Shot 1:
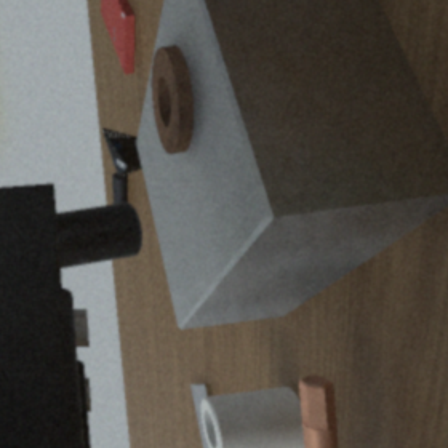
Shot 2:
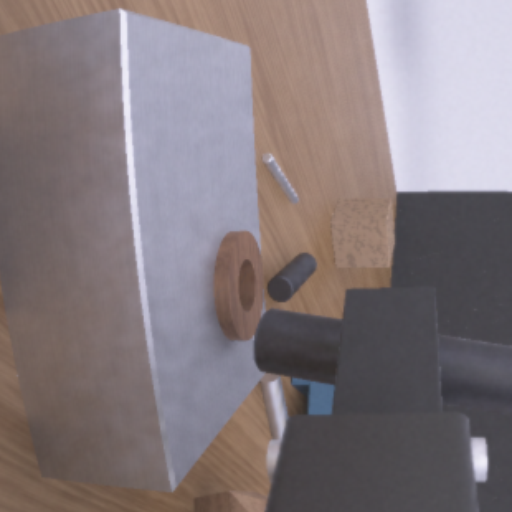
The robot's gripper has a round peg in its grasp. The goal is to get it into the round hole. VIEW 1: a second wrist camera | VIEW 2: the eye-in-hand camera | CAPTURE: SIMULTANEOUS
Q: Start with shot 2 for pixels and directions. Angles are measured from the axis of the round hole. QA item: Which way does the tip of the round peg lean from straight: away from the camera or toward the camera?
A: The tip leans 2° away from the camera.
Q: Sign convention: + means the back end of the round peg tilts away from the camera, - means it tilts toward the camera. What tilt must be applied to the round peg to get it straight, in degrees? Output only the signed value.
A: +2
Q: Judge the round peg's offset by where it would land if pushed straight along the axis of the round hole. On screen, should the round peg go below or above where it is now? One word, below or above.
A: above
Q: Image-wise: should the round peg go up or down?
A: Up
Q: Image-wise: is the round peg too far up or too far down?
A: Too far down
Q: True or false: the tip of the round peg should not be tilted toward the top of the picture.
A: True
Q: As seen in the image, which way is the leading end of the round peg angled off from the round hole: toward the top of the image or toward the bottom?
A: top
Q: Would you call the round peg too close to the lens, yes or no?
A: Yes
